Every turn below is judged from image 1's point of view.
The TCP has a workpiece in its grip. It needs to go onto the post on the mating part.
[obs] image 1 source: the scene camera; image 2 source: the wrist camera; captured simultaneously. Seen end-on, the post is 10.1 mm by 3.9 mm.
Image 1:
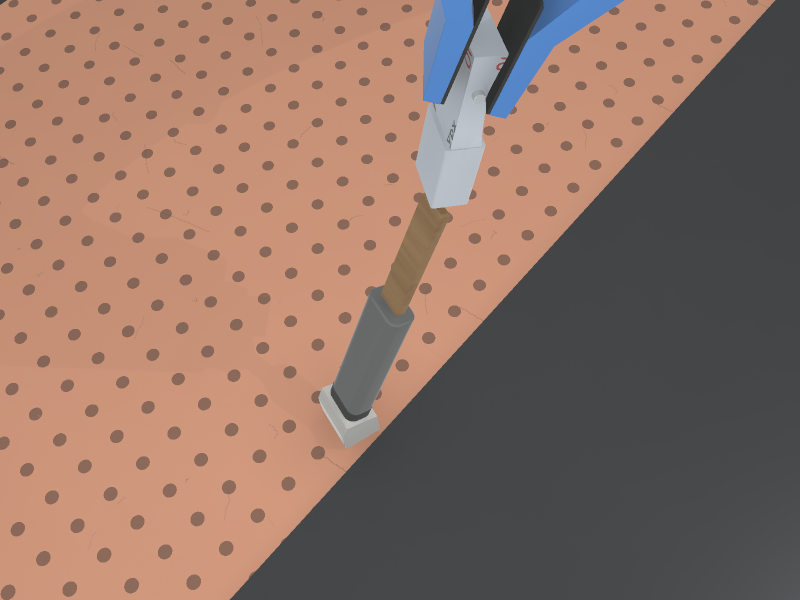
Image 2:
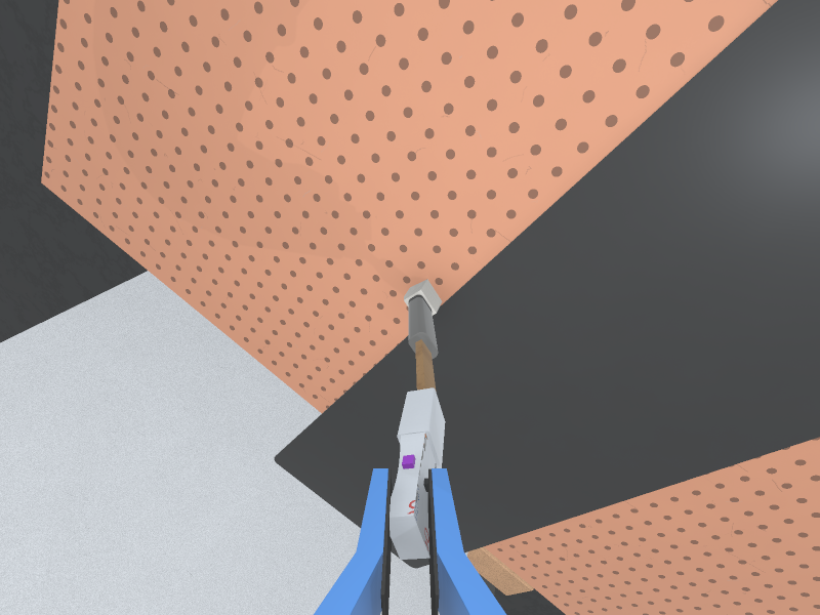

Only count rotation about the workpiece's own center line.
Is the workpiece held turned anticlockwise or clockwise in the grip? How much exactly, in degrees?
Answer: anticlockwise, 16.1°
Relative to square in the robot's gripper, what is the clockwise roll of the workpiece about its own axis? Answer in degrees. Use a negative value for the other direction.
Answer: -16.1
